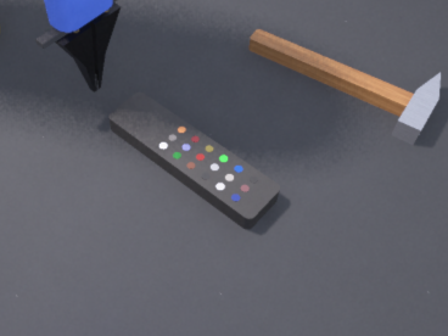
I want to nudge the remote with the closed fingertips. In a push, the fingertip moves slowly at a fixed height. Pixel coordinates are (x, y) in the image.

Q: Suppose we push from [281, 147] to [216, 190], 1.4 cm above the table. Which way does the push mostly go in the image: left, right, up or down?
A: left

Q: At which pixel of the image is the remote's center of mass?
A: [189, 155]

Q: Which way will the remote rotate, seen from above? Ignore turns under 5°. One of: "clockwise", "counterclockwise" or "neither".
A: clockwise
